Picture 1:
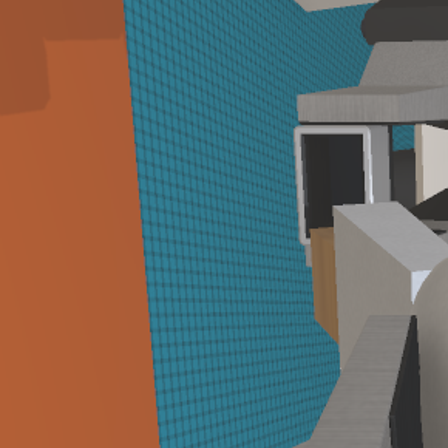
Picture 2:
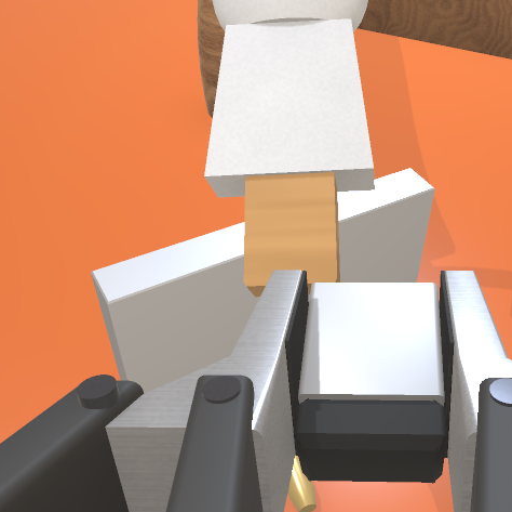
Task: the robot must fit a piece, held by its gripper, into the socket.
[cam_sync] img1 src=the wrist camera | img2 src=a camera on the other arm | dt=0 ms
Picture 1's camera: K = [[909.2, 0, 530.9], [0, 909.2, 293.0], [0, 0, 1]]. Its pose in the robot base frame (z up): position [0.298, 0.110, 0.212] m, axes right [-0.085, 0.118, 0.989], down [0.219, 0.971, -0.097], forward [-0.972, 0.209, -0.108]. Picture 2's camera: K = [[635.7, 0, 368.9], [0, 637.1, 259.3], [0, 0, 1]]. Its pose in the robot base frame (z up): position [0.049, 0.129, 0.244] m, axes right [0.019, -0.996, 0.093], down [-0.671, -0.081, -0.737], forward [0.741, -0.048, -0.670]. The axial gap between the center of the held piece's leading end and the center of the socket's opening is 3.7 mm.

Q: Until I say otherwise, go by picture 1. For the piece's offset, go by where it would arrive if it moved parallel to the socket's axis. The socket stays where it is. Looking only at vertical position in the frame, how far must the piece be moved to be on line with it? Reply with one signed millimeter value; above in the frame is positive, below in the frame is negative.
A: +15.4 mm
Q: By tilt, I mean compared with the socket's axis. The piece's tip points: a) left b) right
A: a
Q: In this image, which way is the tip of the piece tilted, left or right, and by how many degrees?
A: Left, 26 degrees
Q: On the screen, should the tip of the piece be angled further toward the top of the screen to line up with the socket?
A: No
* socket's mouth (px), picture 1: (333, 186)
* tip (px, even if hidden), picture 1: (334, 271)
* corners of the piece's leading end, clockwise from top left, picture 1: (310, 230), (355, 226), (358, 310), (314, 315)
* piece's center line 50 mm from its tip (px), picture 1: (428, 349)
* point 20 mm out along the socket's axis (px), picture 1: (309, 198)
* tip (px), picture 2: (293, 289)
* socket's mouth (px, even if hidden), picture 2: (375, 306)
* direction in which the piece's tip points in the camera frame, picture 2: [0.04, 0.96, -0.28]
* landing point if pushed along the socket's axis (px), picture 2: (291, 305)
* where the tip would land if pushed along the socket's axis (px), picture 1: (338, 267)
